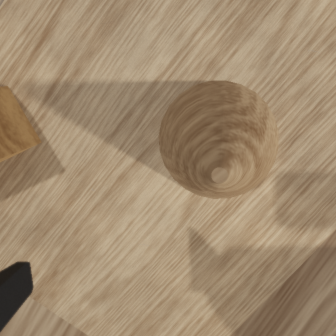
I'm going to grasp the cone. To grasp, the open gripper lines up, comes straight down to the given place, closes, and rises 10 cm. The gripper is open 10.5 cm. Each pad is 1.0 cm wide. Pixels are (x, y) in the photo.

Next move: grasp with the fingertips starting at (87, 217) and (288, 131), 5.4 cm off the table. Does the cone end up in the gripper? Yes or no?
Yes
